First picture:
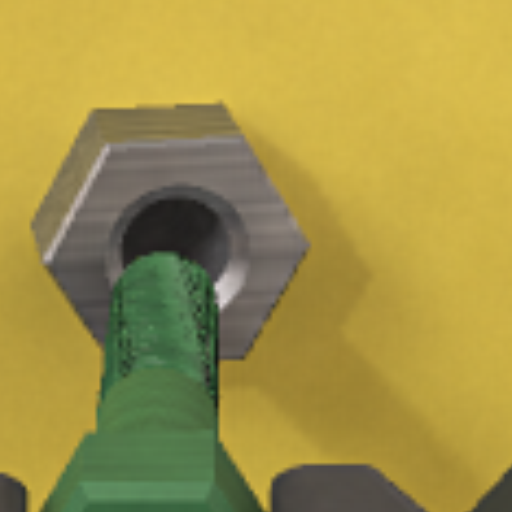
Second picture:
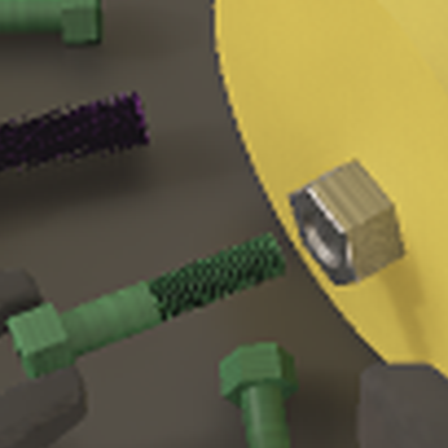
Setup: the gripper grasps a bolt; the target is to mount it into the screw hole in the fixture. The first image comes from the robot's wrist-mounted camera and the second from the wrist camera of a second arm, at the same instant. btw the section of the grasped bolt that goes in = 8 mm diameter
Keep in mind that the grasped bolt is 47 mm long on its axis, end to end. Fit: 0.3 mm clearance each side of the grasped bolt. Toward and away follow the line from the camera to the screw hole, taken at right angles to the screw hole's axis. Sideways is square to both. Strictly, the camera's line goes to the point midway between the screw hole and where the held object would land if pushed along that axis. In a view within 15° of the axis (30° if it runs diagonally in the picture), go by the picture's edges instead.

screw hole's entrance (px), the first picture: [178, 255]
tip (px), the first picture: [164, 301]
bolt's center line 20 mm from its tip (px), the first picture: [158, 405]
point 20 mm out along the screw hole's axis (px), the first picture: [220, 345]
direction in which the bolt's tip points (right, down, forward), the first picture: [0.01, -0.44, 0.90]
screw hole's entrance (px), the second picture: [321, 238]
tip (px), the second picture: [277, 253]
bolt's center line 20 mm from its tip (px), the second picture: [168, 296]
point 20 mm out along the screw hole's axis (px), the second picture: [222, 295]
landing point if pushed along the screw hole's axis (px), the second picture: [313, 232]
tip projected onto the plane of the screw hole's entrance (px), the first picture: [150, 270]
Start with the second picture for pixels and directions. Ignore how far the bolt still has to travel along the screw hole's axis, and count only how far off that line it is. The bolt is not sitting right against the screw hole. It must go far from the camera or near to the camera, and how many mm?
Near to the camera, by 1.8 mm.
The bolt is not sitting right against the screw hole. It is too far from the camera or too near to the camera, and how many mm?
Too far from the camera, by 1.8 mm.
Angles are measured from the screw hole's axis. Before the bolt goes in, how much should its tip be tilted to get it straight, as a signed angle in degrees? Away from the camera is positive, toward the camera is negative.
+4°
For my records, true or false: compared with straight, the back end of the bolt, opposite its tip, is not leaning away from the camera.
False
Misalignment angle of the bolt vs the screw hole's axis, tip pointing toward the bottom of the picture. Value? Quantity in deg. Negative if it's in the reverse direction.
8
